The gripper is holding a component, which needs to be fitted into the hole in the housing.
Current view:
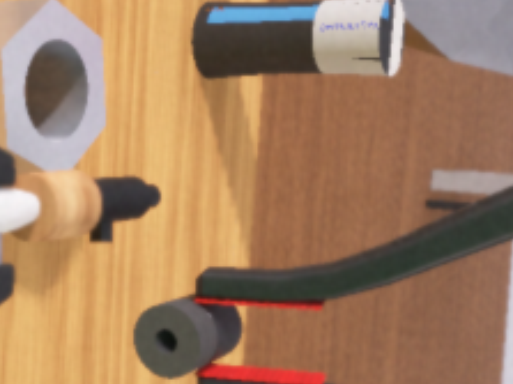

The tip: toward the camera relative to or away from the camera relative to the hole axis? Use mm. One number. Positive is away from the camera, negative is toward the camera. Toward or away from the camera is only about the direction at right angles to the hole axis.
-11
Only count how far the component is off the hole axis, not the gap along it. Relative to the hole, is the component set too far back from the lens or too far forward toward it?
Too far forward toward the lens, 11 mm.
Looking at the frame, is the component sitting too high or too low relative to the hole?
Too high
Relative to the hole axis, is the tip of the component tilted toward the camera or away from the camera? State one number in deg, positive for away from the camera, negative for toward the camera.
1
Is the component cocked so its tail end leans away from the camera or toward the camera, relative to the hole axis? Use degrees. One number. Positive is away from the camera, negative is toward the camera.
-1
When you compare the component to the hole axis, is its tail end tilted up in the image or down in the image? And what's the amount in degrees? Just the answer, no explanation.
Down, 1 degree
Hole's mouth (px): (165, 341)
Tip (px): (150, 196)
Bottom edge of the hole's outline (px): (168, 353)
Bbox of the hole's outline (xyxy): [154, 329, 176, 353]
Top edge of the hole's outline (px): (162, 329)
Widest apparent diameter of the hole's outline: 25 px
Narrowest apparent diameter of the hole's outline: 21 px
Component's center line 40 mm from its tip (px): (40, 206)
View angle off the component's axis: 27 degrees
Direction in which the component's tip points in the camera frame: [0.57, -0.01, 0.82]
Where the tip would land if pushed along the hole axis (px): (174, 194)
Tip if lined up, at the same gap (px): (141, 351)
